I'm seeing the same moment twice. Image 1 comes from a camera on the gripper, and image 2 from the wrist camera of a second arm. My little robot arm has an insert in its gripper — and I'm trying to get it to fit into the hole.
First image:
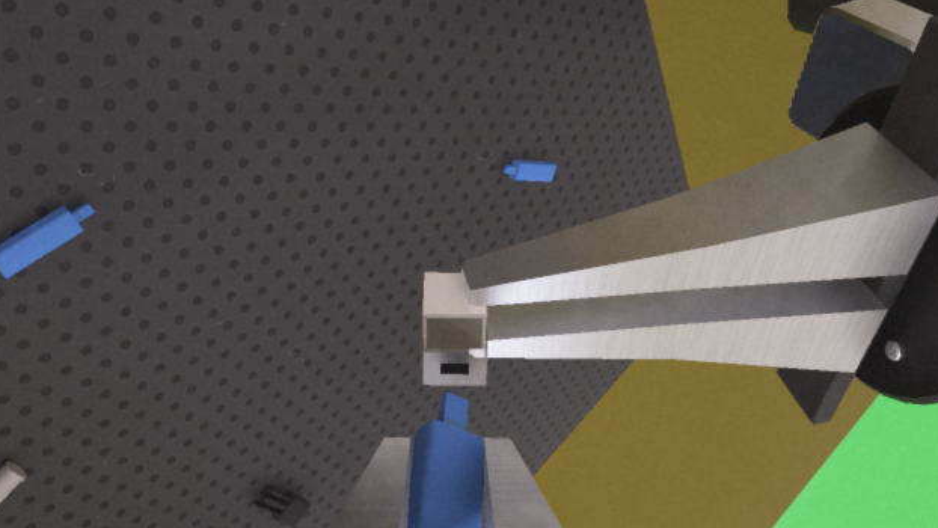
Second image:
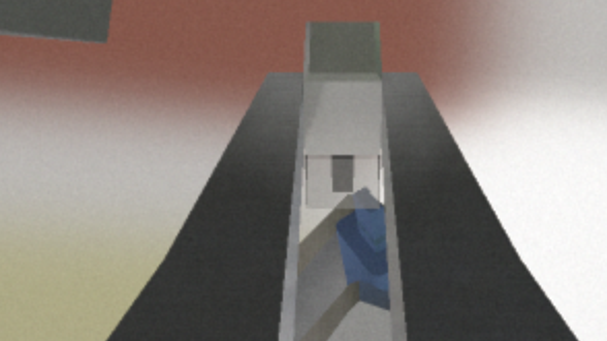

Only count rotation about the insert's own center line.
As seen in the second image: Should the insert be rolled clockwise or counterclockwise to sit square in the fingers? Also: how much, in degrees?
31 degrees clockwise
